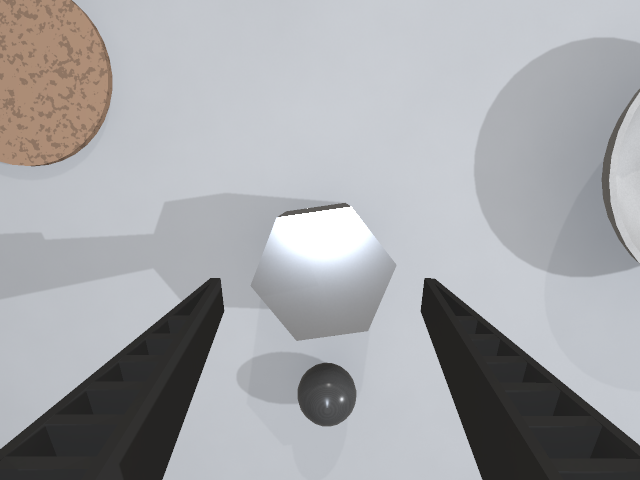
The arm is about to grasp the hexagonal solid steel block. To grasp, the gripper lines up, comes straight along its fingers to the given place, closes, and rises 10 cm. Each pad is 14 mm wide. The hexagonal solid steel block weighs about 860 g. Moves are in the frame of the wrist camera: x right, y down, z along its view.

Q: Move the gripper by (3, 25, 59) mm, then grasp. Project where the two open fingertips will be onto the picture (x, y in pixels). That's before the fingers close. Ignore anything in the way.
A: (257, 327) and (396, 327)

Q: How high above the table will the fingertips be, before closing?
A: 16 mm

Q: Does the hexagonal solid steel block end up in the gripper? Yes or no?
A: No

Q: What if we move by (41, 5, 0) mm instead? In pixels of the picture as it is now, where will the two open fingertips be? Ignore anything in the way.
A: (337, 309) and (538, 309)

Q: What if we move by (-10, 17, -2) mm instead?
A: (191, 344) and (394, 345)

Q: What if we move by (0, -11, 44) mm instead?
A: (246, 257) and (397, 257)

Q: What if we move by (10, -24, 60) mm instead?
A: (271, 230) and (410, 230)
